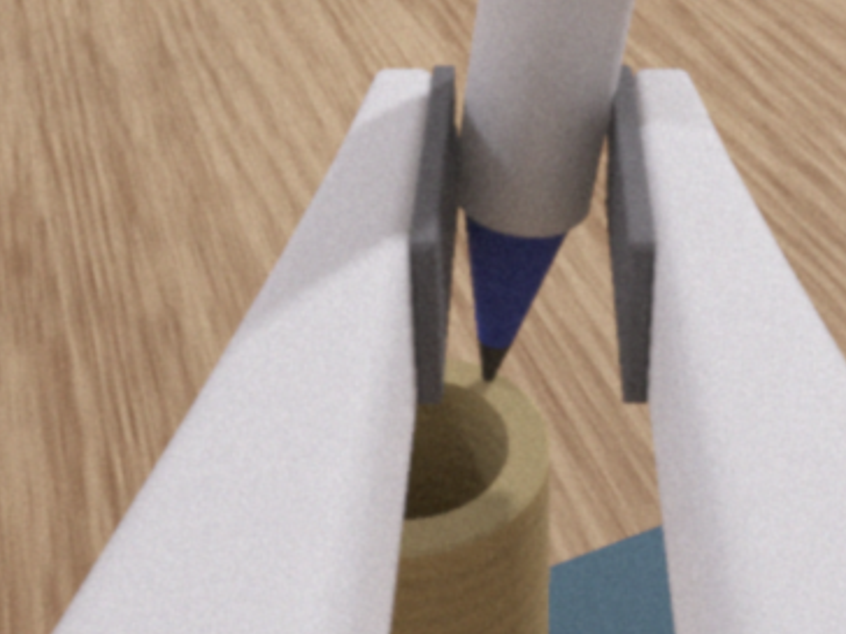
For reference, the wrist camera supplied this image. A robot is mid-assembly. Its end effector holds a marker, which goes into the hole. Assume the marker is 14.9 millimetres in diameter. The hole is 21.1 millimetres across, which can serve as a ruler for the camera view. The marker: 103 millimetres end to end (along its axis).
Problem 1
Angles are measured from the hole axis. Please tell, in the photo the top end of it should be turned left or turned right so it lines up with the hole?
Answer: left
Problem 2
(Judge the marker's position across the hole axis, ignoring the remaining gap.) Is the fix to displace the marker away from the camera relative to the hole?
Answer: No
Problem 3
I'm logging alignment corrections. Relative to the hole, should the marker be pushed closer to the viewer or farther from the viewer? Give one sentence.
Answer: It should be pushed closer to the viewer.
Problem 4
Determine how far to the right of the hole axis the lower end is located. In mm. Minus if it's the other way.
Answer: 8.7
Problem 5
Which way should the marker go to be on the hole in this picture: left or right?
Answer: left
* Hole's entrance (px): (412, 444)
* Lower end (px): (488, 377)
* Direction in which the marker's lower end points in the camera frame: [-0.15, 0.87, 0.47]
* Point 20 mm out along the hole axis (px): (403, 296)
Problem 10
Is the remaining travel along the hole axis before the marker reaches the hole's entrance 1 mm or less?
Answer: Yes
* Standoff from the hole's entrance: 0.3 mm
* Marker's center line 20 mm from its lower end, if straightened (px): (485, 234)
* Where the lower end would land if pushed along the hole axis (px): (488, 379)
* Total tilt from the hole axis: 9°
